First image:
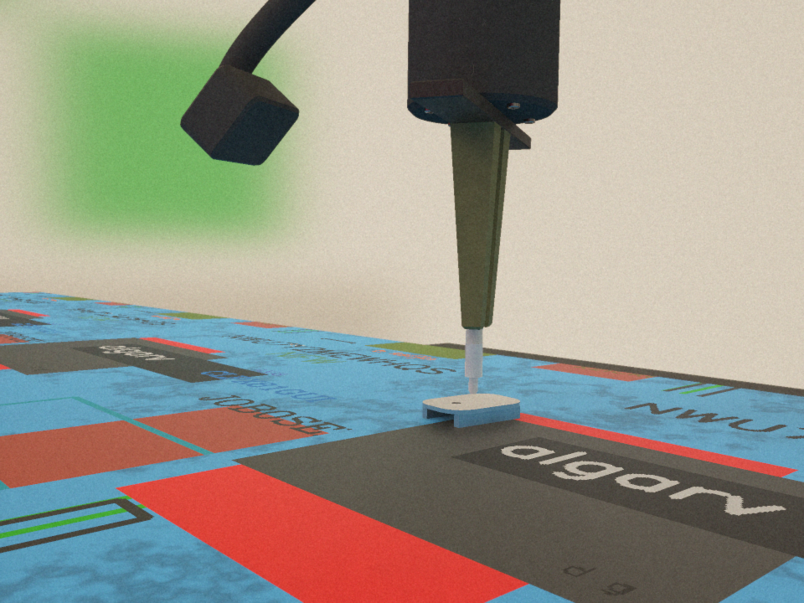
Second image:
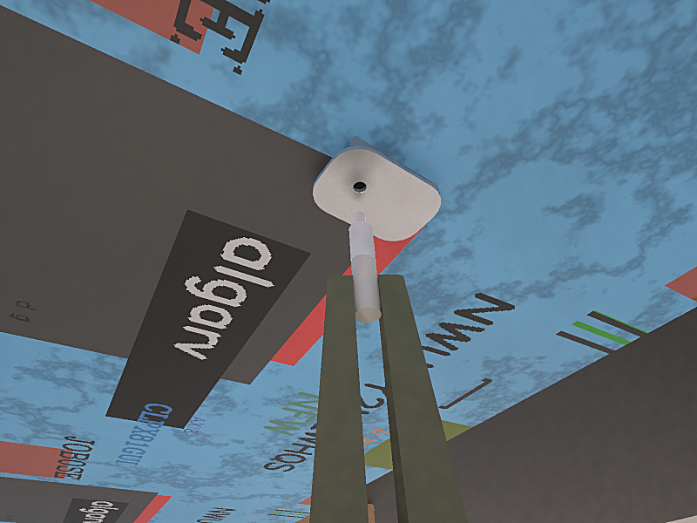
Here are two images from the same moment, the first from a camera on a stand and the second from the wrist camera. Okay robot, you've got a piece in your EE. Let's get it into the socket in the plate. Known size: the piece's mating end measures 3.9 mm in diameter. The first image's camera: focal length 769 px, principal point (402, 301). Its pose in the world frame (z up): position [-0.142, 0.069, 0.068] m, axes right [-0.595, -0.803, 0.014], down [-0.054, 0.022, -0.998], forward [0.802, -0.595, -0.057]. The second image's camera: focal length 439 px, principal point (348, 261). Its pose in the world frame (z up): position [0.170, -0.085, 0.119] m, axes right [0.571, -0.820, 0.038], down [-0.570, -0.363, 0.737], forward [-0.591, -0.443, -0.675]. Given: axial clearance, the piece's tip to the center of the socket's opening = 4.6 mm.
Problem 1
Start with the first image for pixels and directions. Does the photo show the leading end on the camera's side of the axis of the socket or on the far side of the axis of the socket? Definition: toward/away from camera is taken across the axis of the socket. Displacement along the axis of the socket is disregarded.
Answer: Camera's side

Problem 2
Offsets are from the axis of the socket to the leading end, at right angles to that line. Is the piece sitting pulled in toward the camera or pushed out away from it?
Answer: Pulled in toward the camera, 2 mm.

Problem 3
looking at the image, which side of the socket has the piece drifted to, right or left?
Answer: right

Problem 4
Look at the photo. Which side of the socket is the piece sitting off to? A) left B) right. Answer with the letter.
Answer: B
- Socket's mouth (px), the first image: (456, 402)
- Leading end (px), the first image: (473, 393)
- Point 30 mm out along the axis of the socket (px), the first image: (457, 332)
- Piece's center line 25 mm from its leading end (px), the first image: (474, 334)
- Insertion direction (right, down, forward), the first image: [-0.01, 1.00, 0.06]
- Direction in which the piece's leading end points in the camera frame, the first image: [-0.01, 1.00, 0.06]
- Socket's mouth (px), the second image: (359, 187)
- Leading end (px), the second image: (359, 214)
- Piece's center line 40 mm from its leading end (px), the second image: (367, 314)
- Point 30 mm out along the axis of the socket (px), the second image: (365, 255)
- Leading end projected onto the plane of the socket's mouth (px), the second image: (358, 205)
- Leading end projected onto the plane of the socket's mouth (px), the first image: (472, 404)

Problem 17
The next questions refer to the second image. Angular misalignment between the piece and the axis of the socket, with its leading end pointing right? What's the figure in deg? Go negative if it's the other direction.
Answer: 0
